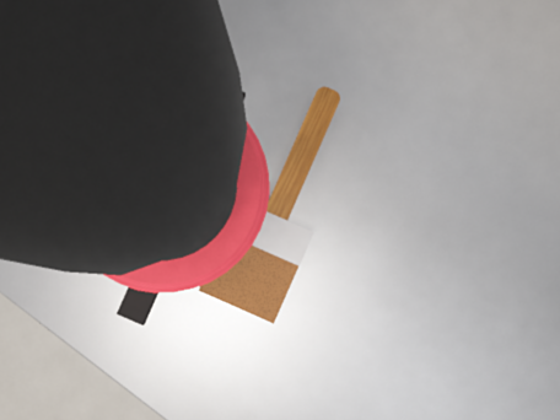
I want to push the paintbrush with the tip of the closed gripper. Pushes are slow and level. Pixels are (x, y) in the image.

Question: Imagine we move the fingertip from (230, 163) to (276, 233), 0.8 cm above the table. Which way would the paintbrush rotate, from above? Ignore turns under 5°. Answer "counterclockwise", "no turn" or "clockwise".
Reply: no turn
